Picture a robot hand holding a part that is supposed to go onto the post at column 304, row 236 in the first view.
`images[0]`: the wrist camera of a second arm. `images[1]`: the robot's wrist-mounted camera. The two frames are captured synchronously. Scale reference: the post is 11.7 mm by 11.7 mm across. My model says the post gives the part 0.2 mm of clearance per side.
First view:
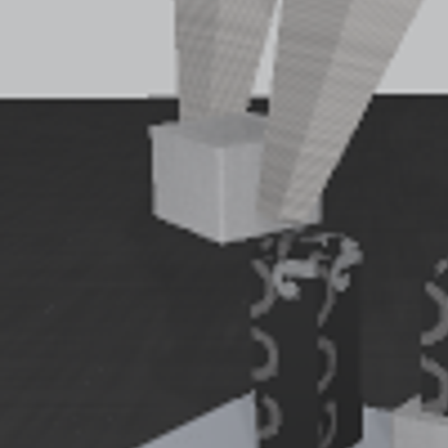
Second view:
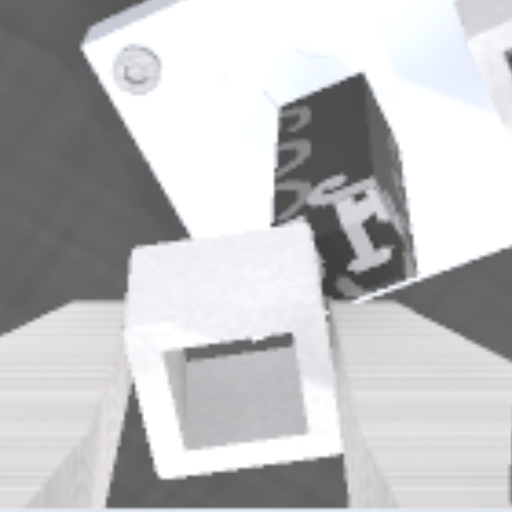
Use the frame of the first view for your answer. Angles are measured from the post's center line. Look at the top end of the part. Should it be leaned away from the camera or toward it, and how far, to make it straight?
Away from the camera, 5 degrees

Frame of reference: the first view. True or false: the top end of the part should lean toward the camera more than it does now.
False

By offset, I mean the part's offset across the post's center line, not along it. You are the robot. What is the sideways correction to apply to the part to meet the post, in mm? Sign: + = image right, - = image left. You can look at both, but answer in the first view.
+10 mm

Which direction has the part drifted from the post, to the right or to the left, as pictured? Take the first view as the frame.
It has drifted to the left.

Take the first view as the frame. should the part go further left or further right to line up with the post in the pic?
further right

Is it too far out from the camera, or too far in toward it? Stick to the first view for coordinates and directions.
Too far out from the camera, 8 mm.

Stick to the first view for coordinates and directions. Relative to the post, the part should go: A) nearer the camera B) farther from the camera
A
